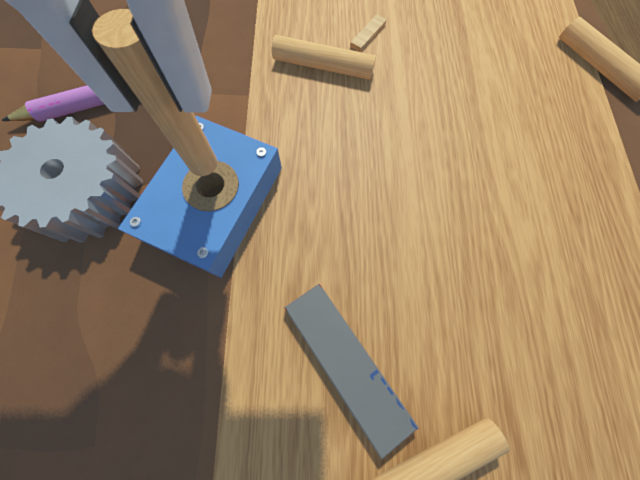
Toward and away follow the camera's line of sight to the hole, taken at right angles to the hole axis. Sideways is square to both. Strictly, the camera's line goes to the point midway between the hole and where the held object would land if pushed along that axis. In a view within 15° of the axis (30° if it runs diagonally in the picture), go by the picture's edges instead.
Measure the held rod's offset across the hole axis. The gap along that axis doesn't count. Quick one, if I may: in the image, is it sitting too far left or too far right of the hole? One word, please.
right
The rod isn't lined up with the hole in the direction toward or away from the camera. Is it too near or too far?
Too far
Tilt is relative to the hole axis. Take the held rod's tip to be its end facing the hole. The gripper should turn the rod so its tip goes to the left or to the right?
So the tip goes to the right.
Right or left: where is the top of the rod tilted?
right
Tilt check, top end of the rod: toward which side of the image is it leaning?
Right
